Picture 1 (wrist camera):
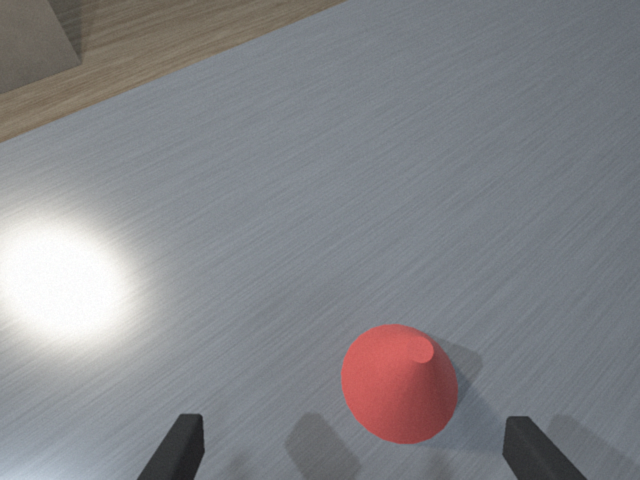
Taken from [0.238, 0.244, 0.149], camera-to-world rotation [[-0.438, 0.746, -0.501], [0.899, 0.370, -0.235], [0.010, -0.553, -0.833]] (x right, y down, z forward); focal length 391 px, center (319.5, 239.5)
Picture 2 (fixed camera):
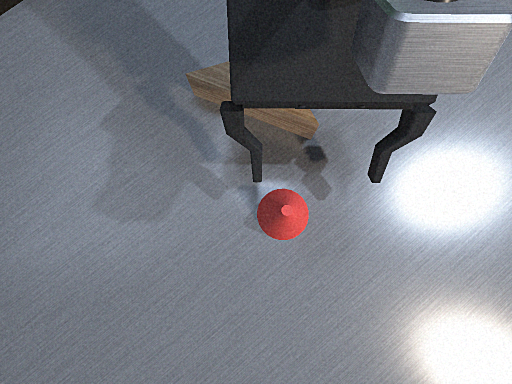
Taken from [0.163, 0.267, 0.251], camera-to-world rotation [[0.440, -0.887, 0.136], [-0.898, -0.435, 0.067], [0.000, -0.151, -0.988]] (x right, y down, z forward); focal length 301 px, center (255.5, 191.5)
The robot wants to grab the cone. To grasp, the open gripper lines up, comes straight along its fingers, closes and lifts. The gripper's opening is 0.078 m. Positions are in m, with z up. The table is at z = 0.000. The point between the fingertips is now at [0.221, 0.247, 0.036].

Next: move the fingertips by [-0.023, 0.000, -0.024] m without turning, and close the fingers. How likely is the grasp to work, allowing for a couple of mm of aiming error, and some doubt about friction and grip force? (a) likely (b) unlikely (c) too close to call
b

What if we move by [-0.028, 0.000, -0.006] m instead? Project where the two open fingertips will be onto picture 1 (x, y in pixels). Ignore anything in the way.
[262, 347] and [514, 349]
